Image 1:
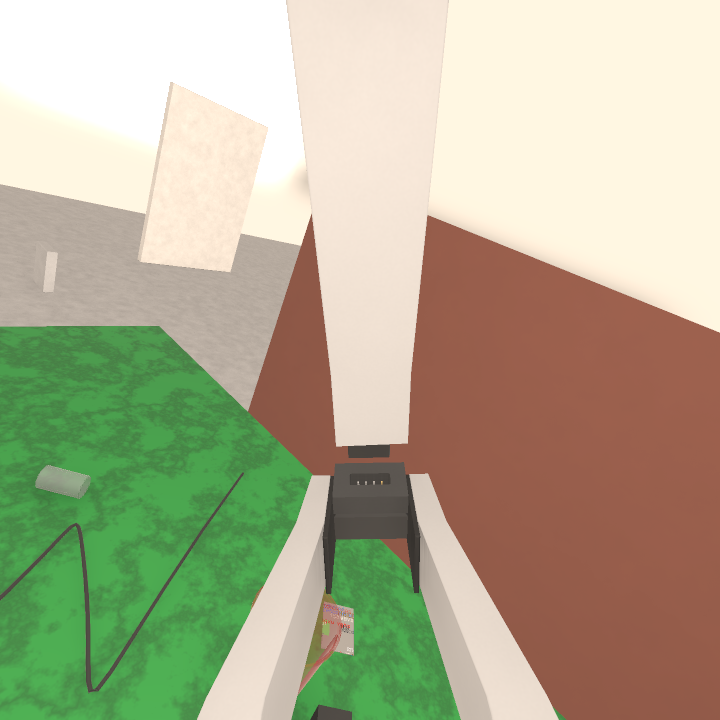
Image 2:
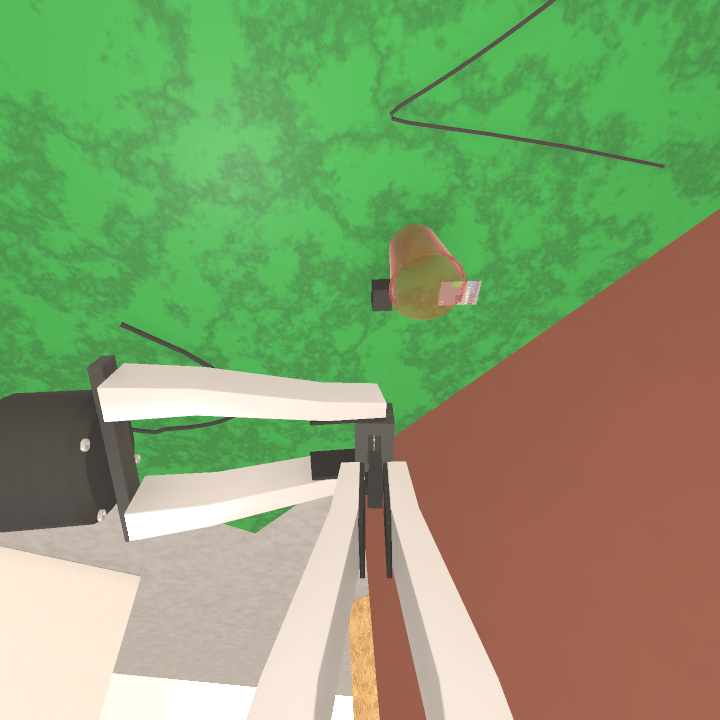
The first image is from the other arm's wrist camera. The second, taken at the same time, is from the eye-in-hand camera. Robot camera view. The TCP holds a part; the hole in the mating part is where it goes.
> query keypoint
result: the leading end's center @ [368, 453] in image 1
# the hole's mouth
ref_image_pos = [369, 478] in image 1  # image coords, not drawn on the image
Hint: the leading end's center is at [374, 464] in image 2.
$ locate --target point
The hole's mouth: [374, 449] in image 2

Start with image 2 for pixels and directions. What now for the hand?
It's lined up and straight, so slide it straight in.
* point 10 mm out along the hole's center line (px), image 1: [369, 458]
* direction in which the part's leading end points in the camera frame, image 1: [0.03, 0.89, 0.46]
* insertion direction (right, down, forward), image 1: [0.03, 0.89, 0.46]
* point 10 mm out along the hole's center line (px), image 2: [374, 462]
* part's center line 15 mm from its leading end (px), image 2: [375, 485]
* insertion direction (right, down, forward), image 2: [0.02, -0.33, 0.94]
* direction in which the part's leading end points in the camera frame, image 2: [0.02, -0.33, 0.94]
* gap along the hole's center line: 1.24 cm
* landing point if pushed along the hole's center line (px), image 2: [374, 449]
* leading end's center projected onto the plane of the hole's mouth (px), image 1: [369, 478]

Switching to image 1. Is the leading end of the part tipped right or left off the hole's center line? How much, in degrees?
0.0°
